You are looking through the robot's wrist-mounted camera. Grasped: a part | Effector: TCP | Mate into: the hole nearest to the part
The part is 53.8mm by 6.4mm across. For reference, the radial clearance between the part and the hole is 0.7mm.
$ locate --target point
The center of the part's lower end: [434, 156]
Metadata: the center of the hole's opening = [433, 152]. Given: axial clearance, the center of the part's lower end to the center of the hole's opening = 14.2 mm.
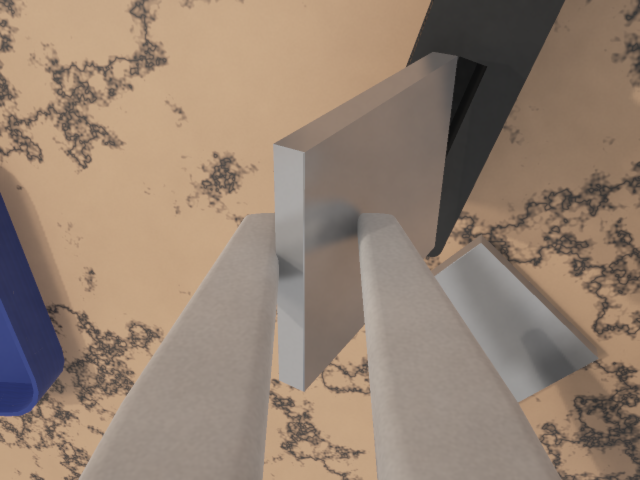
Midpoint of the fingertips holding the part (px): [320, 223]
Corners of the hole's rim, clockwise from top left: [459, 56], [487, 66], [411, 234], [387, 225]
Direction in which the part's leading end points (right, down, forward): [0.52, -0.44, 0.73]
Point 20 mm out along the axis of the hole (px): [428, 182]
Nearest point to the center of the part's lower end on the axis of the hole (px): [430, 172]
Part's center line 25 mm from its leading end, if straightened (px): [426, 198]
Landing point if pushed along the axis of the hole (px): [437, 136]
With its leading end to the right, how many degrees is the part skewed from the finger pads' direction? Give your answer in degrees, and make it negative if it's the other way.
32
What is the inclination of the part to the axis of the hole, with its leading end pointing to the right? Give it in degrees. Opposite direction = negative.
19
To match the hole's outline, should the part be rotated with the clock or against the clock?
with
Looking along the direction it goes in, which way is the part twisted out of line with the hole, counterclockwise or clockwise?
It's twisted 16° counterclockwise out of line.
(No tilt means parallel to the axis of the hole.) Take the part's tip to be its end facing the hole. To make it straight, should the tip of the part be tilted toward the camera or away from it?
The tip should be tilted 2° away from the camera.
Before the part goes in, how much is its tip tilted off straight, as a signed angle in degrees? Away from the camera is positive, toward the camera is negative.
-2°
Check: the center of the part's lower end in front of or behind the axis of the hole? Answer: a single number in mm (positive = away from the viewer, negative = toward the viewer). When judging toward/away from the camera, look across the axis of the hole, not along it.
-5
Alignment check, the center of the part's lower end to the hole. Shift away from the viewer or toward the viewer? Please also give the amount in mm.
5 mm away
